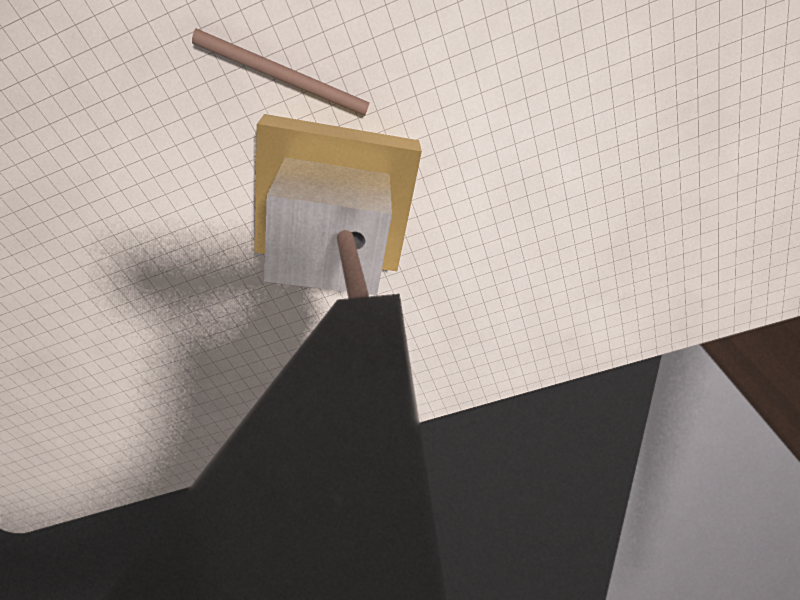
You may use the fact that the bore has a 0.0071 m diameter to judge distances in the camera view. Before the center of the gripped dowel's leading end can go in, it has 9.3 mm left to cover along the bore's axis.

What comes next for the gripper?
Tilt the gripped dowel's rear end 8° to the left and 4° further from the camera, pivoting on its tip. Move the gripped dowel 3.5 mm to the right and 5.5 mm further from the camera. Then push it straight in.
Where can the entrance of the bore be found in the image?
(355, 240)
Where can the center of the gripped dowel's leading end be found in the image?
(345, 237)
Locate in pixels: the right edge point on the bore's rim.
(365, 241)
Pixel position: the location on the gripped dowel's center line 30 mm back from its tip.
(355, 281)
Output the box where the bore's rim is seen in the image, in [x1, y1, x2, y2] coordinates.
[345, 231, 365, 249]
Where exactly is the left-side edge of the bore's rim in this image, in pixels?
(345, 239)
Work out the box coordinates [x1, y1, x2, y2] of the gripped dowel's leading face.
[336, 230, 353, 245]
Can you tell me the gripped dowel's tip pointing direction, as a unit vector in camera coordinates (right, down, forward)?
[-0.19, -0.51, 0.84]
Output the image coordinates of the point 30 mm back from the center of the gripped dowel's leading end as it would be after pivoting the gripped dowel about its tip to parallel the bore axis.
(339, 287)
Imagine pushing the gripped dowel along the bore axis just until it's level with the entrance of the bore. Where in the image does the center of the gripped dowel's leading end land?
(346, 225)
